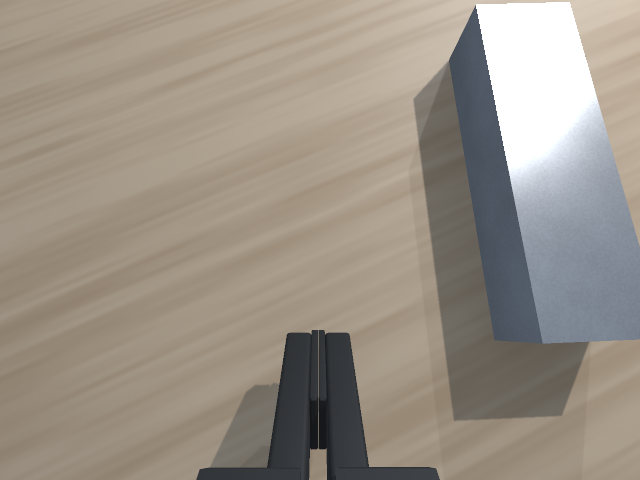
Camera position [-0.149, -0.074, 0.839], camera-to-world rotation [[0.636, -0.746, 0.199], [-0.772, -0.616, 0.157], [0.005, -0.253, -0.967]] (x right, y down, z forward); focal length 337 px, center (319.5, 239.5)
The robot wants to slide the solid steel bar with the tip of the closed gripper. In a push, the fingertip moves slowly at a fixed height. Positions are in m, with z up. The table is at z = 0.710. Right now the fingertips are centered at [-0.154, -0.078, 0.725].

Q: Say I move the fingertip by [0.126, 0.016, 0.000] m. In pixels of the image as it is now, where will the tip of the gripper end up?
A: [486, 70]

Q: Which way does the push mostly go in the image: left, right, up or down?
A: up

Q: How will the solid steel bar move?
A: It slides, and turns clockwise by about 15° (seen from above).
